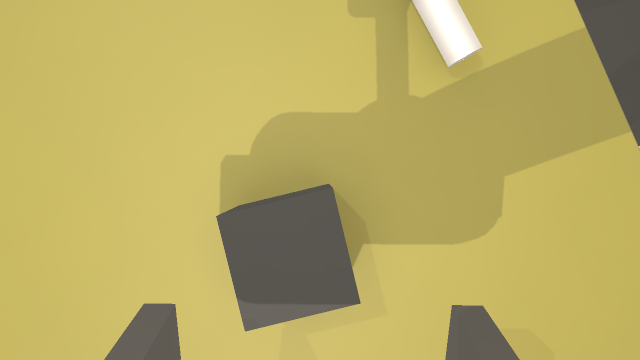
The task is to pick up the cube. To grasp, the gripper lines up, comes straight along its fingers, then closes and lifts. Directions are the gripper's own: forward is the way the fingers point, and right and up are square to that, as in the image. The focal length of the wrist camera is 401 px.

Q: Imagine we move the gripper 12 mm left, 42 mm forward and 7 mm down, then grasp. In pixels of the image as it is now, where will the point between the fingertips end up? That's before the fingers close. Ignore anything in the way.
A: [287, 282]

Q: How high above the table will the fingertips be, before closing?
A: 60 mm

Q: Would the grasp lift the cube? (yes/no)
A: no

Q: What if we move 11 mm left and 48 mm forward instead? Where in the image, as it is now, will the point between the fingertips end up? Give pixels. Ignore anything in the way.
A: [291, 262]

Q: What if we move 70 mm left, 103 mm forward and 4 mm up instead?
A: [195, 211]

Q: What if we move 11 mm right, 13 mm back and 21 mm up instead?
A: [349, 297]

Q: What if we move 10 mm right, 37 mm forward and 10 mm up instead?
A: [337, 252]
